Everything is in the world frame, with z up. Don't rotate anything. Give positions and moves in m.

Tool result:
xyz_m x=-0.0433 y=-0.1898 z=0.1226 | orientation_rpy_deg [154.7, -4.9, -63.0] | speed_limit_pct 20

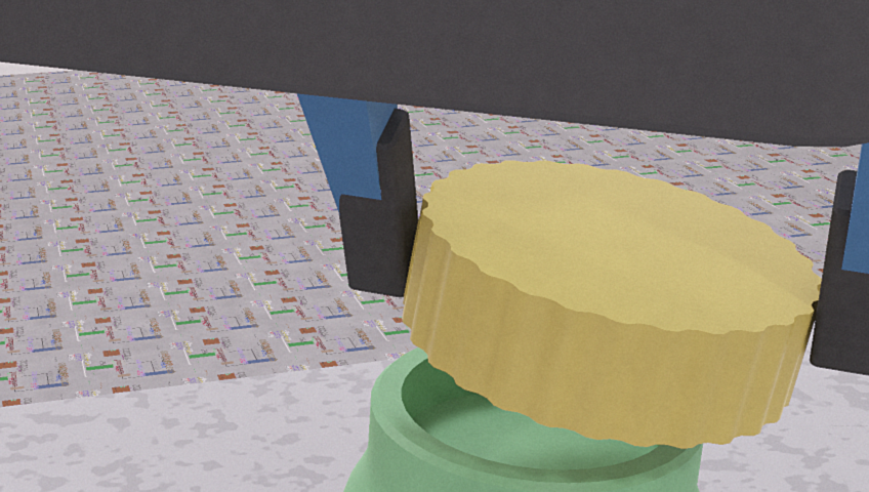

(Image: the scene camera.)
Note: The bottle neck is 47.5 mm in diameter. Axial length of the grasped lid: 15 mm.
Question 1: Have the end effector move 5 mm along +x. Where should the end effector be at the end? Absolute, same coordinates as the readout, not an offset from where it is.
x=-0.0383 y=-0.1898 z=0.1226
